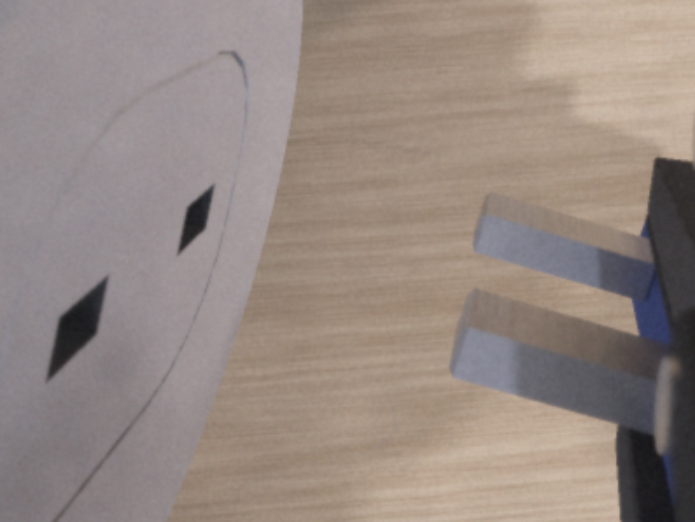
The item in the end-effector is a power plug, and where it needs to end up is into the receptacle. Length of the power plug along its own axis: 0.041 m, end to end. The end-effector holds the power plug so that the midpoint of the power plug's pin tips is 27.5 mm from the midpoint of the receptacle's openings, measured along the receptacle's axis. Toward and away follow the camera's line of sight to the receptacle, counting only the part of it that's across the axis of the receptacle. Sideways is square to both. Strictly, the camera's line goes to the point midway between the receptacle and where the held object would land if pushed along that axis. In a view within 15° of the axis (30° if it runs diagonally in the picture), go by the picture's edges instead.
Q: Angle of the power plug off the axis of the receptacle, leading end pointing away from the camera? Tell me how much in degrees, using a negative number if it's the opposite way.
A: -3.5
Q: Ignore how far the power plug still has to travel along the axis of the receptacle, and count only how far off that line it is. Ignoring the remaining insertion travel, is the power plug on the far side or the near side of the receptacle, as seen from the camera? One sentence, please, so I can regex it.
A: It is on the far side.
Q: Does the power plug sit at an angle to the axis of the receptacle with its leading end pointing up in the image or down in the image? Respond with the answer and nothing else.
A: up
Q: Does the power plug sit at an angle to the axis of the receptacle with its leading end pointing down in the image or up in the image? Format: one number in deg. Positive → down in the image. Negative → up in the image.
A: -5.1
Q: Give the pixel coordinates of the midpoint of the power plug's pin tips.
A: (469,267)
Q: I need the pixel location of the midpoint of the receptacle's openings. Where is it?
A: (146,264)
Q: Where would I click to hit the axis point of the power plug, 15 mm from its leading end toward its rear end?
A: (625,312)
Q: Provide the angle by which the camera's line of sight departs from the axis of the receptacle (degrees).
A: 72.4°
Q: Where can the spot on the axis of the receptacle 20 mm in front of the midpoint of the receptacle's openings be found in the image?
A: (374,306)
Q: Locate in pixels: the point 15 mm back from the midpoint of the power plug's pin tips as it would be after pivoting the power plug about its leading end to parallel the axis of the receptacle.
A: (630,297)
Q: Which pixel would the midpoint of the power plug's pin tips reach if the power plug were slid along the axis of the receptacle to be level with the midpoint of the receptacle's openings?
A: (168,210)
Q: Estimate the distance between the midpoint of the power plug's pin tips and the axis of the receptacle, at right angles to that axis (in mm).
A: 4.6 mm
